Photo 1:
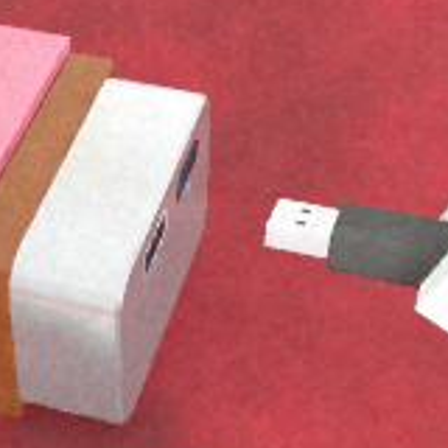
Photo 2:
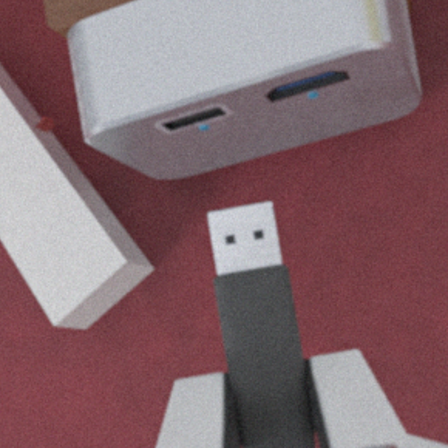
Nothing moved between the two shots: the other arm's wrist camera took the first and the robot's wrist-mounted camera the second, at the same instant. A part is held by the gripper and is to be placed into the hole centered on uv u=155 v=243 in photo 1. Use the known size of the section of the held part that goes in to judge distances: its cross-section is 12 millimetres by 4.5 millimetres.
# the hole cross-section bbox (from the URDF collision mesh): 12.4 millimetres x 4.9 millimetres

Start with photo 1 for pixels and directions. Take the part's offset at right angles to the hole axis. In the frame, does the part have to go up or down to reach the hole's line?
It has to go down in the frame.

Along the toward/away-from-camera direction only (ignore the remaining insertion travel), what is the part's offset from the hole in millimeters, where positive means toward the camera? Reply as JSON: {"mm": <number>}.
{"mm": -2.3}

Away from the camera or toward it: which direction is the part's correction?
Toward the camera.

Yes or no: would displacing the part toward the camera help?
Yes
